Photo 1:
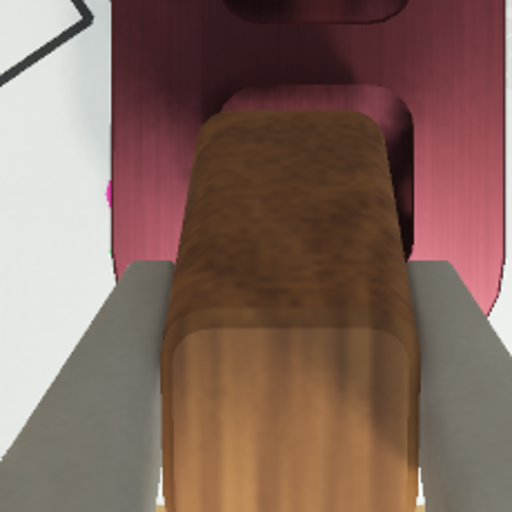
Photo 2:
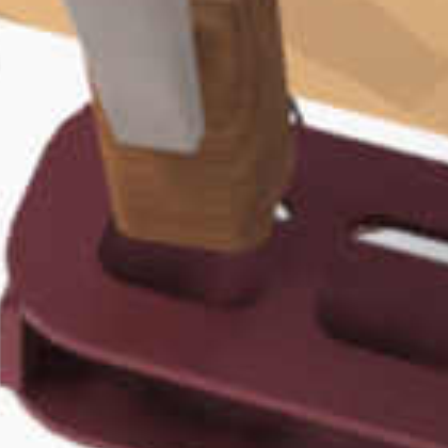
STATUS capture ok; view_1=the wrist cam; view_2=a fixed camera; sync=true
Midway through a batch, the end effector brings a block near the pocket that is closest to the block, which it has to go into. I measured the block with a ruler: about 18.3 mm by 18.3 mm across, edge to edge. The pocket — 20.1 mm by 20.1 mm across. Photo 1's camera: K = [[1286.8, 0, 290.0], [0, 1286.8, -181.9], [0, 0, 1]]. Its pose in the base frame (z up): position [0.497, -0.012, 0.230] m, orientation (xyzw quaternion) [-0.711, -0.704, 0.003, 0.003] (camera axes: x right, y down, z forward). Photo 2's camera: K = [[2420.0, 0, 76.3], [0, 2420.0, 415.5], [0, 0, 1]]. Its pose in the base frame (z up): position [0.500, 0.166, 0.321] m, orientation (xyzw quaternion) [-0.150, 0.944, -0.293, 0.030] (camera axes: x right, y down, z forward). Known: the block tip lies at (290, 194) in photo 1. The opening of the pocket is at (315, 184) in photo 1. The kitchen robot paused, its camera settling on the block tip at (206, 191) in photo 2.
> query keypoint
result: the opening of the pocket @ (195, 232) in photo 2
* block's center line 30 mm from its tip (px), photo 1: (290, 380)
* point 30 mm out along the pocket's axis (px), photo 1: (322, 289)
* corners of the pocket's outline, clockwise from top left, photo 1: (216, 85), (414, 85), (414, 283), (216, 283)
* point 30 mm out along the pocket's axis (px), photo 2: (215, 57)
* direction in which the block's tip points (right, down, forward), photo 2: [0.15, 0.60, 0.78]
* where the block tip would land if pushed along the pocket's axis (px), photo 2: (203, 217)
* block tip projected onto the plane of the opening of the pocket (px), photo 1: (290, 181)
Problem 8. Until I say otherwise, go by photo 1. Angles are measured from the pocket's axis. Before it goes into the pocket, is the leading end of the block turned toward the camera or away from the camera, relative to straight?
toward
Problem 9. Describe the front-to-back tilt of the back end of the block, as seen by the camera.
Leaning away from the camera
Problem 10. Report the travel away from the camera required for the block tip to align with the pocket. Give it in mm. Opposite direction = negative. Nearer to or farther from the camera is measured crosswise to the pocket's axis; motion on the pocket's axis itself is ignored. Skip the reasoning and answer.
0
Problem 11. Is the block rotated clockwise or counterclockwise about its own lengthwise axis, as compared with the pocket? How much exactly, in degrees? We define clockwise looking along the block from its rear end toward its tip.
0.0°
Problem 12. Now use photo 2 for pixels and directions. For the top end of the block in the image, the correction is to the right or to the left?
right
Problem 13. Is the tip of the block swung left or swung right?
It's swung right.
